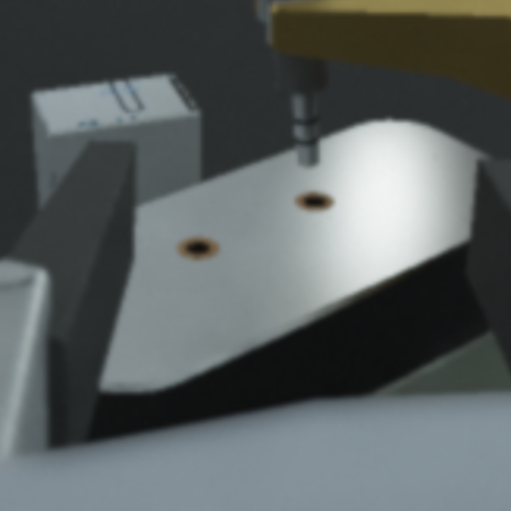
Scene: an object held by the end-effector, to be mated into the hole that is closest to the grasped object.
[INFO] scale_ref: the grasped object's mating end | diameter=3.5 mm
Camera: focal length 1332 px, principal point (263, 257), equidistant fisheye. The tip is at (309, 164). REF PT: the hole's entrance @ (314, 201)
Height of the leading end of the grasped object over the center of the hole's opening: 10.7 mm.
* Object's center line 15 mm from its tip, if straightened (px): (312, 74)
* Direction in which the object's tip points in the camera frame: [0.08, 0.82, 0.57]
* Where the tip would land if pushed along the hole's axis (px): (307, 224)
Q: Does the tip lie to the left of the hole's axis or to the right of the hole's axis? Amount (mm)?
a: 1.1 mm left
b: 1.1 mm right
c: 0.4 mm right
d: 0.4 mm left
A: a
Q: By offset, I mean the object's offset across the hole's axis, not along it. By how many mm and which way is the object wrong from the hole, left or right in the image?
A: 1.1 mm left
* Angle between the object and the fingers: 96°
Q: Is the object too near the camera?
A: Yes
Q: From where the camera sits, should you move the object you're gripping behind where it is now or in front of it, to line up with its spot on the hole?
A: Behind
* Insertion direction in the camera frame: [-0.01, 0.85, 0.53]
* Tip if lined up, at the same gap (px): (316, 142)
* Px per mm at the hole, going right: 6.2
